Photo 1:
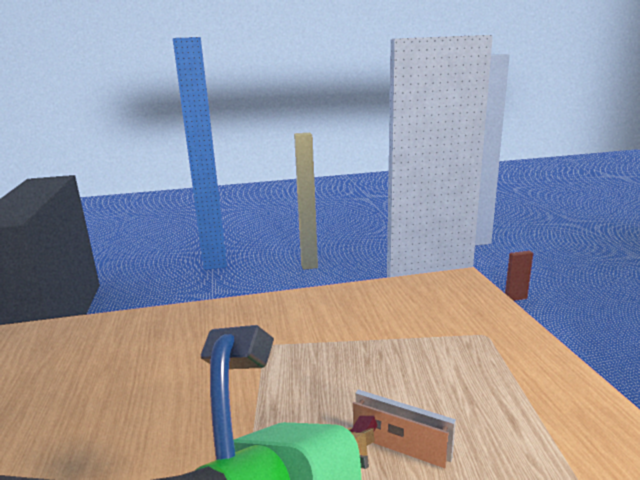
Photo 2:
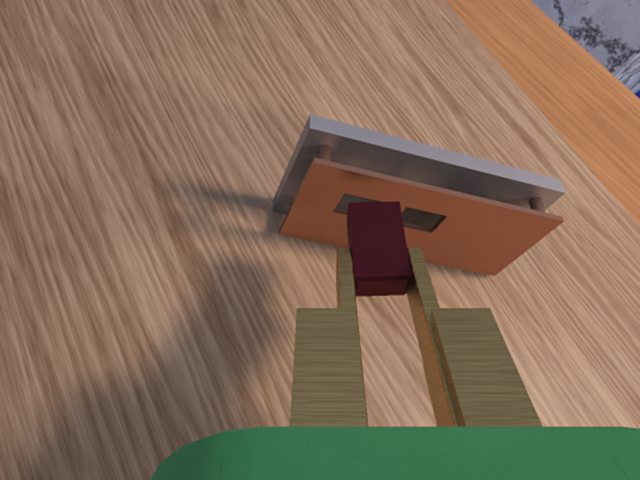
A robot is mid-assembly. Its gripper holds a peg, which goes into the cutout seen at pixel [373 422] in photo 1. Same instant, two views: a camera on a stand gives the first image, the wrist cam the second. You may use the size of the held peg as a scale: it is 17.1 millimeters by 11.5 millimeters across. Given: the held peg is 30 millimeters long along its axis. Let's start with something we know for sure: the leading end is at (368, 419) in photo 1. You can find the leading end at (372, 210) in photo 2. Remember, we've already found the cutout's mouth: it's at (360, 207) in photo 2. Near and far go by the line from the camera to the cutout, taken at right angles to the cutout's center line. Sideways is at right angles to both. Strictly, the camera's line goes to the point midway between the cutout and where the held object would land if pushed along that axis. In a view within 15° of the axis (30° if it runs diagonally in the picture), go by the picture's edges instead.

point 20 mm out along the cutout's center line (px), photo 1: (365, 435)
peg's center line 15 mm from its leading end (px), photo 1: (363, 429)
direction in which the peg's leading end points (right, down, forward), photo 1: [0.45, -0.32, 0.83]
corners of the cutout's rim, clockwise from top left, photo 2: (344, 193), (388, 202), (375, 220), (332, 212)
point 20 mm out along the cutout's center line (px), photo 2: (362, 253)
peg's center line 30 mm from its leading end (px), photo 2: (381, 288)
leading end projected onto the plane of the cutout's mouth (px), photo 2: (370, 188)
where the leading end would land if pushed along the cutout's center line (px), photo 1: (372, 413)
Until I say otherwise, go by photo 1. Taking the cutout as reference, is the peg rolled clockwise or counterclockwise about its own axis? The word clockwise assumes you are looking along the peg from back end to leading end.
counterclockwise
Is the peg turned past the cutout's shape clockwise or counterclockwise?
counterclockwise
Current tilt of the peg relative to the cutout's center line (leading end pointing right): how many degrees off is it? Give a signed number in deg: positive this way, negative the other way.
-1
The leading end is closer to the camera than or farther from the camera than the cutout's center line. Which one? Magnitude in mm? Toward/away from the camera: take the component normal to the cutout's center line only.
closer, 10.2 mm
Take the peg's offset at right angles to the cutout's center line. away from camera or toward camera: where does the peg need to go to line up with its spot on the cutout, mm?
away from camera, 10.2 mm
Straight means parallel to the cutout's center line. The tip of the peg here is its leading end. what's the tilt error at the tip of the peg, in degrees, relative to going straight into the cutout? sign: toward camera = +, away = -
-2°
